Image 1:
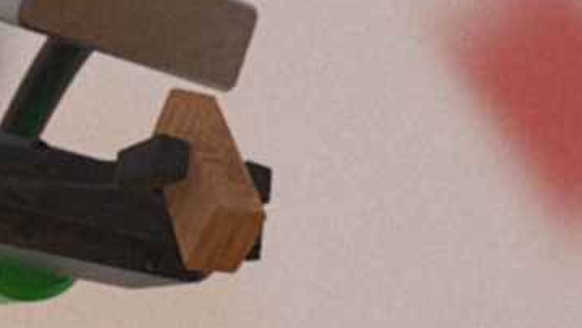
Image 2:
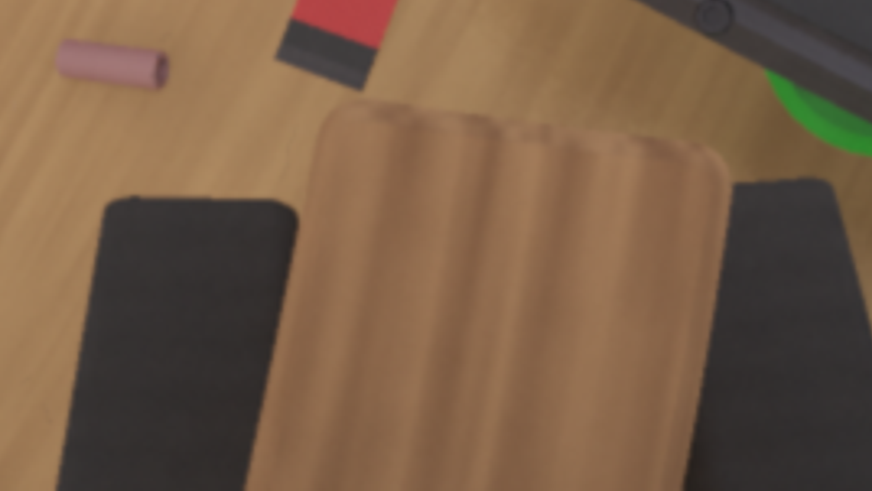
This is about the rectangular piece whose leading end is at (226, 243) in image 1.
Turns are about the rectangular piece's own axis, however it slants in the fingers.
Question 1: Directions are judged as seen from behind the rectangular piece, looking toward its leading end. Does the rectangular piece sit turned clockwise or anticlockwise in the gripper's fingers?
clockwise
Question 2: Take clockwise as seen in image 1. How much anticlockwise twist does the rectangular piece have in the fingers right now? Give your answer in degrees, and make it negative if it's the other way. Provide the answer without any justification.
10.1
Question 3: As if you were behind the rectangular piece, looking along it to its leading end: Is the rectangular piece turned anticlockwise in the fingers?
no
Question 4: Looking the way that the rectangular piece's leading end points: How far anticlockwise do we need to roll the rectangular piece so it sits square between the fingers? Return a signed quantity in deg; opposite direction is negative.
10.1
